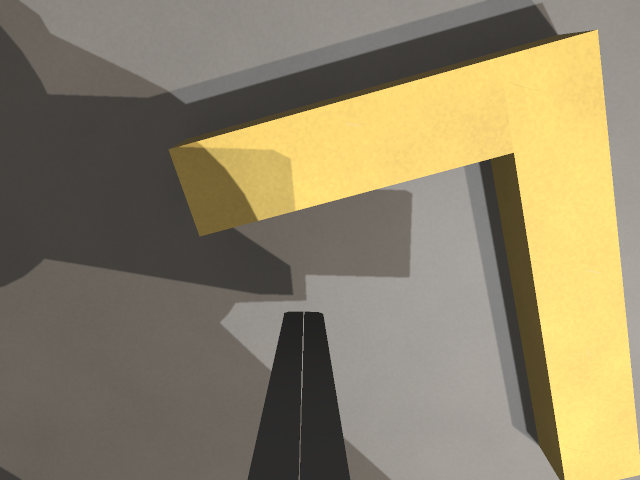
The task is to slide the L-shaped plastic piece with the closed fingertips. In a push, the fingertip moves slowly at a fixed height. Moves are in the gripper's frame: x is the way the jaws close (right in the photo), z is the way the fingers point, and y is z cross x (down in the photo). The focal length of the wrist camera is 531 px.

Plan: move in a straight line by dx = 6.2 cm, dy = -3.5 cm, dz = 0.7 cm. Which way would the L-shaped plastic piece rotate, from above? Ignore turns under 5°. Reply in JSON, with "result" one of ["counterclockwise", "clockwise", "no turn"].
{"result": "no turn"}

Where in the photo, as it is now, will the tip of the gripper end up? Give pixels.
(612, 169)

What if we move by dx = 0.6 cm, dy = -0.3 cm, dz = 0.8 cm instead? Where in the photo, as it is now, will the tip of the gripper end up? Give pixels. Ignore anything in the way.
(332, 288)

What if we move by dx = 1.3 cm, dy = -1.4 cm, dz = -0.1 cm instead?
(367, 273)
